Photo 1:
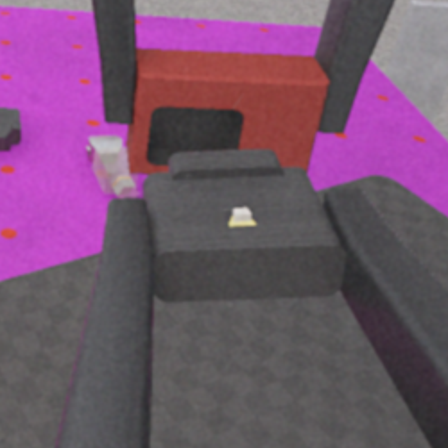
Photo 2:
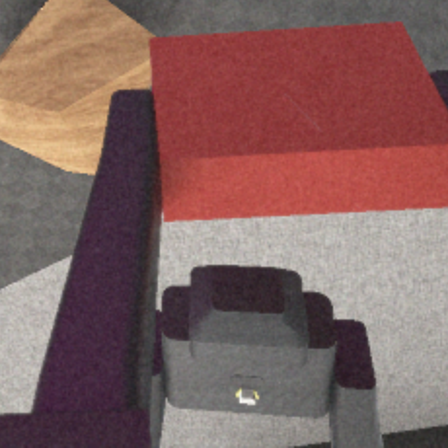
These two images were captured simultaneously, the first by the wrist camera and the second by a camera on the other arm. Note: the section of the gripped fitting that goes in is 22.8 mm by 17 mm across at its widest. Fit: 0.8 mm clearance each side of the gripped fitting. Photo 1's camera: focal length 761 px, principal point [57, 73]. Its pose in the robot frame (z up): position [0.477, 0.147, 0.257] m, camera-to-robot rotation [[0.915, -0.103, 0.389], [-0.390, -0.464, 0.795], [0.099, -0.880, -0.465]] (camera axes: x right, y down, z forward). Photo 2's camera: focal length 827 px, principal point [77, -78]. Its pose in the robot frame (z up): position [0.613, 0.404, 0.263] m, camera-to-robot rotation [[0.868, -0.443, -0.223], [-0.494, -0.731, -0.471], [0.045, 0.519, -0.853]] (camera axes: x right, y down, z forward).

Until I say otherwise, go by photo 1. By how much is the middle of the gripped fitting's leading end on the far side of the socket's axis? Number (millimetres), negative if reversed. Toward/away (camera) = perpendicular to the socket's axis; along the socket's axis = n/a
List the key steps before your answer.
Photo 1: leading end at [217, 169], socket at [194, 138]
Photo 2: leading end at [247, 288], socket at [241, 141]
Let g be the gap along the axis, d the offset away from photo 1's camera, and s the offset to the right in photo 1
s ≈ 3.3 mm
In photo 1 it looks 8.1 mm out along the axis: 0.55 g + 0.84 d - 0.01 s = 8.1
In photo 2 it looks 28.0 mm out along the axis: 0.69 g - 0.71 d + 0.14 s = 28.0
Solving: g = 29.8 mm, d = -9.8 mm
So: -9.8
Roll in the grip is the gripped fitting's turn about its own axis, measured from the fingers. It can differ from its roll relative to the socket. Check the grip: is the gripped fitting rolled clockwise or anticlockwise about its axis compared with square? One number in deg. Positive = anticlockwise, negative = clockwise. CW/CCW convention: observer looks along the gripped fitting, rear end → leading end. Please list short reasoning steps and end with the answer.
Across its leading end, its midline runs from [186, 171] to [248, 168]
Square in the fingers, that would run from [186, 171] to [248, 168]
So it's rolled about 0°
So: 0
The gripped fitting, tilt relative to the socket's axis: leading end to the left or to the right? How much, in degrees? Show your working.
Leading end at [217, 169]
30 mm back along its center line: [244, 261]
If it were straight, that would be at [244, 261]
The difference has a component of 0.0 px to the left
At about 5.41 px/mm, that's 0.0 / 5.41 = 0.0 mm
Its rear end leans asin(0.0 / 30) = 0° that way
So: 0°
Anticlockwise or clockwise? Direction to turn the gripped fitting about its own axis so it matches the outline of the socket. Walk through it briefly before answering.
Across its leading end, its midline runs from [186, 171] to [248, 168]
Matched to the socket, that would run from [186, 168] to [248, 171]
So it's rolled about 6° anticlockwise
So: Clockwise
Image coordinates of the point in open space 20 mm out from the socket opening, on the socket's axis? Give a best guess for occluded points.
[206, 182]
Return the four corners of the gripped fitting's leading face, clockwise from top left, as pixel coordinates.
[186, 151], [249, 149], [247, 187], [185, 190]
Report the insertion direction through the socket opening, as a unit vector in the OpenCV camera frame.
[0.02, -0.46, 0.89]
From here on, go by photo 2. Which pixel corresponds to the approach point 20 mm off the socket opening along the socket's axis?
[241, 212]
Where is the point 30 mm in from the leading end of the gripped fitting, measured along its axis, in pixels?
[245, 375]
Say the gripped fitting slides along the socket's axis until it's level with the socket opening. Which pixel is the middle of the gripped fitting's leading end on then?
[249, 184]
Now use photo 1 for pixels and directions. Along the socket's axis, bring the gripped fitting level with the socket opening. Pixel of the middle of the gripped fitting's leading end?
[198, 104]
